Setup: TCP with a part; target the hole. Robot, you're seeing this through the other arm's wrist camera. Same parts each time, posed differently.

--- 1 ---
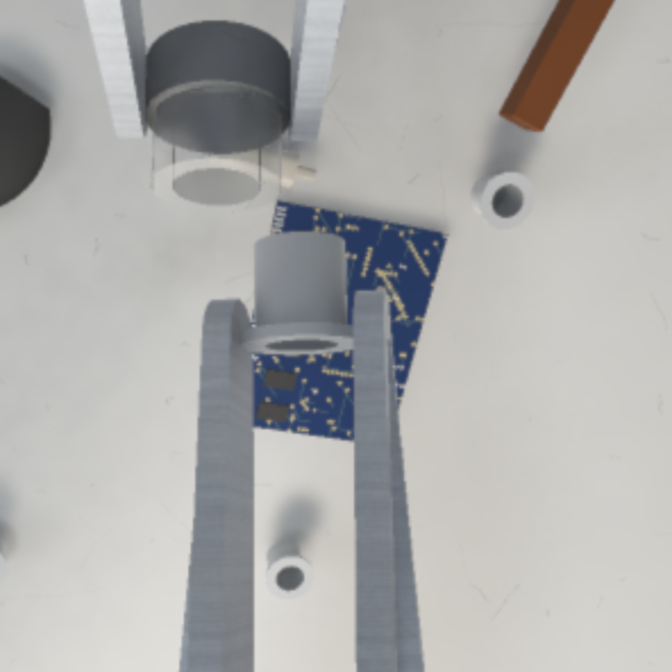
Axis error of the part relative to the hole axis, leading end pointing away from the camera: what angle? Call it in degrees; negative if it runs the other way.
-5.1
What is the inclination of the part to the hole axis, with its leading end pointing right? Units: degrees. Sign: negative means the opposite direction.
-1.4
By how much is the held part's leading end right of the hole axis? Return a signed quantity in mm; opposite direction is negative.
14.3
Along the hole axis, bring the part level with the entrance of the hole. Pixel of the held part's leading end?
(299, 178)

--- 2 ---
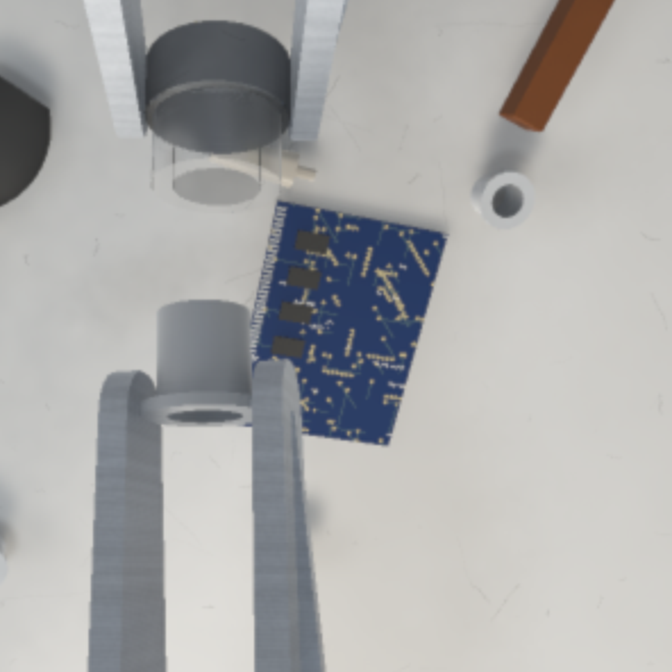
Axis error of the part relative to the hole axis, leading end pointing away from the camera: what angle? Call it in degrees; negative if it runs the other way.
0.4
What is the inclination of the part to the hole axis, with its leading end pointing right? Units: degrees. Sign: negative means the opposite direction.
-1.7
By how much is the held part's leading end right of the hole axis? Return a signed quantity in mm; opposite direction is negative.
-1.8
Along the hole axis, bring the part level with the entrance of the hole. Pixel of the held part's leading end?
(206, 174)

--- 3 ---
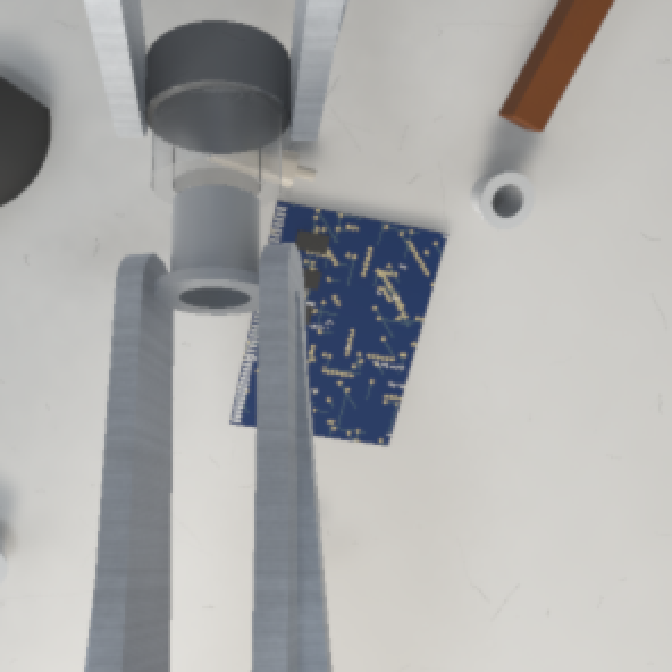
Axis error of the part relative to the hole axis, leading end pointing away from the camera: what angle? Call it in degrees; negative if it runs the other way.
0.0
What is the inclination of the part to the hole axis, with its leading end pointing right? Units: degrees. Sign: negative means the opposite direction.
0.0
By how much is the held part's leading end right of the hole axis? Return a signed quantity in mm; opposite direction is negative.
0.0
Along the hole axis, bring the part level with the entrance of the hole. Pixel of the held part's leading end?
(216, 187)

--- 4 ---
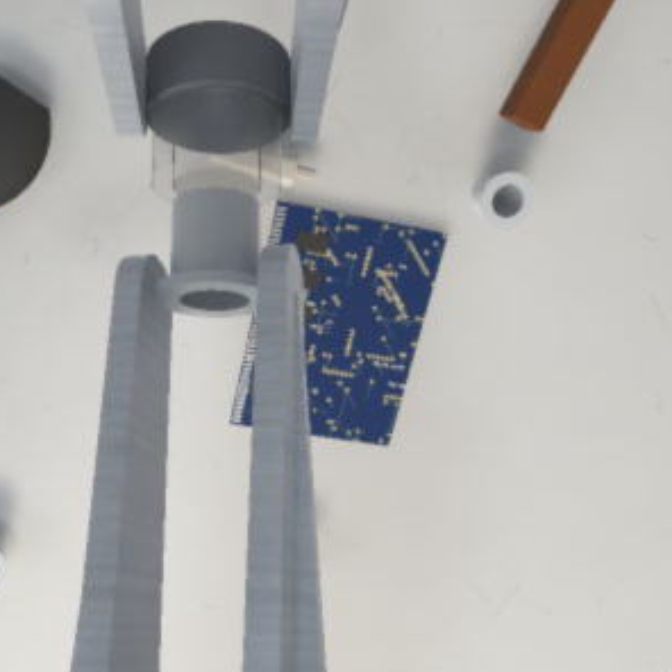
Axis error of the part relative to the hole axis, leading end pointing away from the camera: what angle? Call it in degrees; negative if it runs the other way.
0.0
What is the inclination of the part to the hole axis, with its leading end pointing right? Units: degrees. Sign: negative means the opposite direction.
0.0
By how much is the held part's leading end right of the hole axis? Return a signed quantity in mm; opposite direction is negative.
0.0
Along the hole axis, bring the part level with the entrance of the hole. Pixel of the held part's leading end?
(216, 187)

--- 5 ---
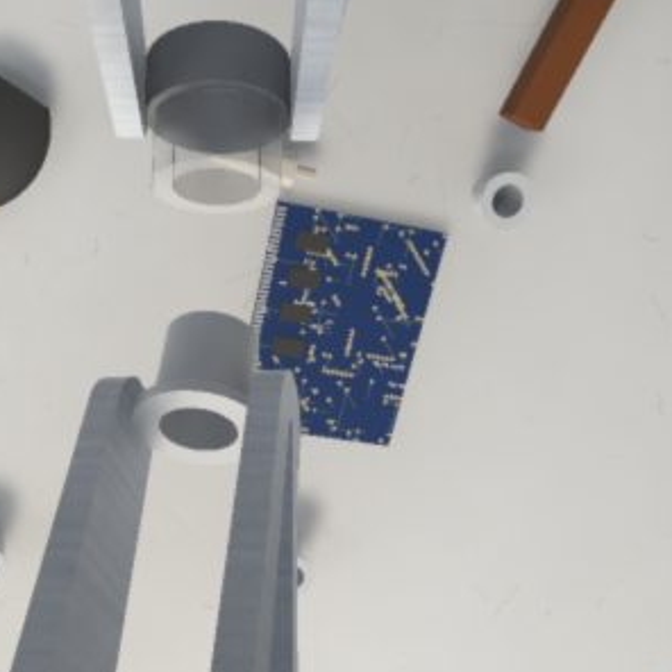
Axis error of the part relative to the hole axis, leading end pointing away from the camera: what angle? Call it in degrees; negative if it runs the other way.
23.4
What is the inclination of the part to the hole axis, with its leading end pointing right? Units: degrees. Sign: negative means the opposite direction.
6.2
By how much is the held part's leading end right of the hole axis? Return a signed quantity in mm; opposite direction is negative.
-0.3
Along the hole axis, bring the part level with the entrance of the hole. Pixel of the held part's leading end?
(215, 174)

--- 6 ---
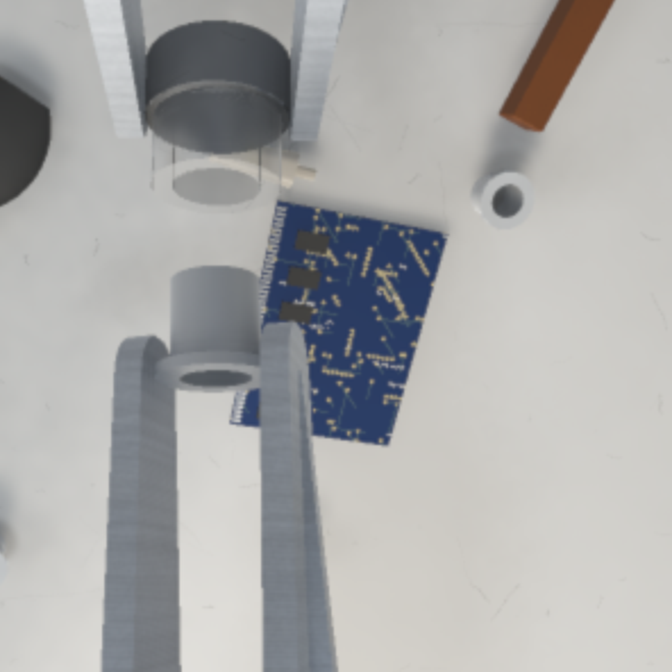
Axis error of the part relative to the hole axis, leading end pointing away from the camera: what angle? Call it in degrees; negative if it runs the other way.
1.6
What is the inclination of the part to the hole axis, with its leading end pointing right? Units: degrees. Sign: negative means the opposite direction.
-1.6
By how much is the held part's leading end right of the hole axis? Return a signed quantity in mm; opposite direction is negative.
0.0
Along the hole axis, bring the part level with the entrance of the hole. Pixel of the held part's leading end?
(216, 187)

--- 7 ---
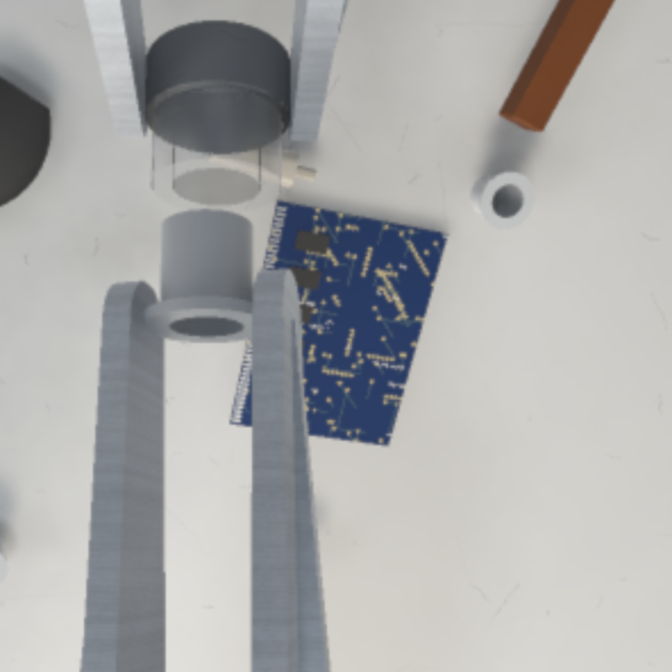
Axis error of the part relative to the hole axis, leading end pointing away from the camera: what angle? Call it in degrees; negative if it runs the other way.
0.2
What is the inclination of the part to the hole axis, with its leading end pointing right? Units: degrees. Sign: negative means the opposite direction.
-0.8
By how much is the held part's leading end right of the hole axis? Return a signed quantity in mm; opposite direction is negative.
-1.5
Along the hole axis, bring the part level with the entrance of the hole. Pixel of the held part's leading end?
(208, 174)

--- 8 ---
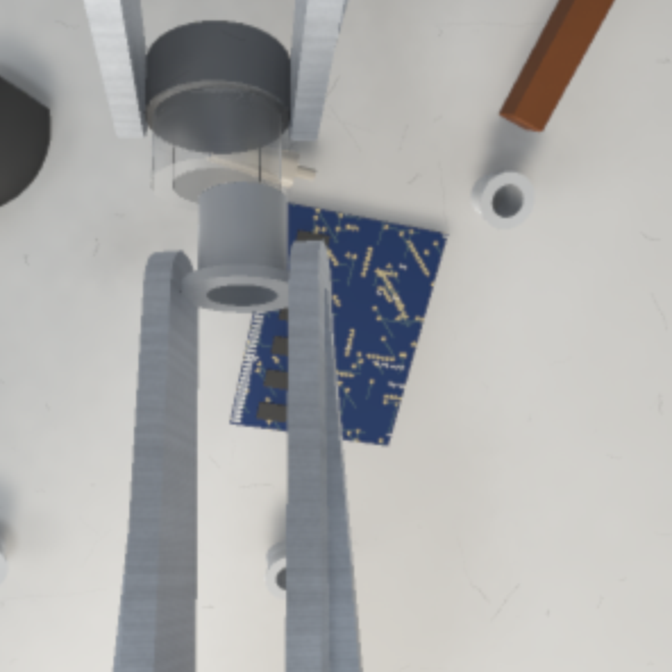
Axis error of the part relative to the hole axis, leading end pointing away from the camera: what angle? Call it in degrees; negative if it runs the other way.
0.0
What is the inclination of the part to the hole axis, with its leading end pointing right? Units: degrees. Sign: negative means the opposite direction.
0.0
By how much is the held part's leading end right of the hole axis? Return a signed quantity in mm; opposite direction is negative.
4.6
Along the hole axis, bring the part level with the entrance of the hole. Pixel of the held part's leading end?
(243, 186)
